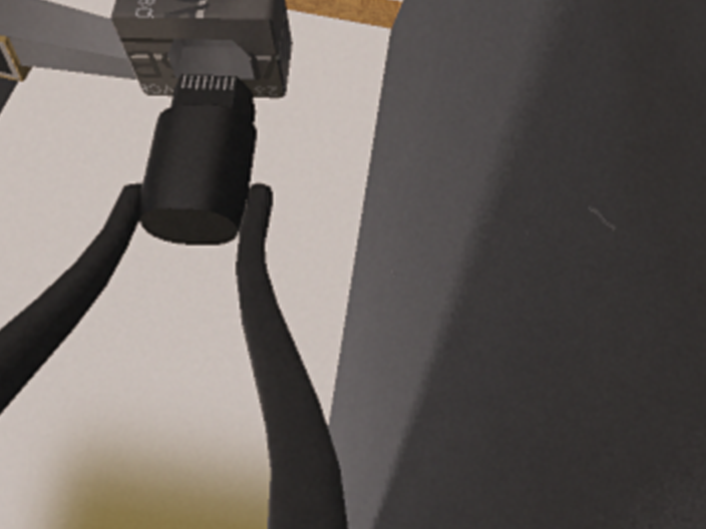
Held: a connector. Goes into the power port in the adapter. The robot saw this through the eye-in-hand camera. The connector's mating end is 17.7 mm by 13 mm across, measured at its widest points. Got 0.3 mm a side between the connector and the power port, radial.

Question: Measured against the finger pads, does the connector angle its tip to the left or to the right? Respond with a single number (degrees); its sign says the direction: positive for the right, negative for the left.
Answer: 3

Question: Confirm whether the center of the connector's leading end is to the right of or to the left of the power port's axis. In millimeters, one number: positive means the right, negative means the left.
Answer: 2.5

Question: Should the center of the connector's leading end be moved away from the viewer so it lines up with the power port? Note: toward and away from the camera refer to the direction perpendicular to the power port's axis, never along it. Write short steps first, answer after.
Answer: Tip at [214, 92], power port at [209, 59]
Gap along the axis ≈ 4.5 mm
Pushed straight in, it lands at [217, 76]
Its miss has a component of 15.3 px away from the viewer
Scale that way ≈ 2.69 px/mm
Offset = 15.3 / 2.69 = 5.7 mm
Answer: no

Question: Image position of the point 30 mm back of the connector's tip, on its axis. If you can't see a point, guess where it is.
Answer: [193, 207]

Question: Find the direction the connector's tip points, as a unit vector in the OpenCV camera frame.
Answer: [0.05, -0.85, 0.53]
